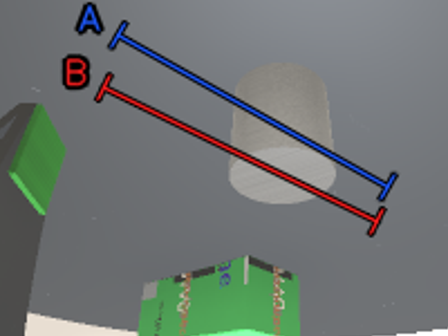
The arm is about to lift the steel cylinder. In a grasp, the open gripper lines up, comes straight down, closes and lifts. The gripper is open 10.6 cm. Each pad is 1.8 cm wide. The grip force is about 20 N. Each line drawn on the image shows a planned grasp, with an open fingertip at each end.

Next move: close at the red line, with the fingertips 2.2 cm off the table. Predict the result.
It's held firmly, and lifts cleanly.
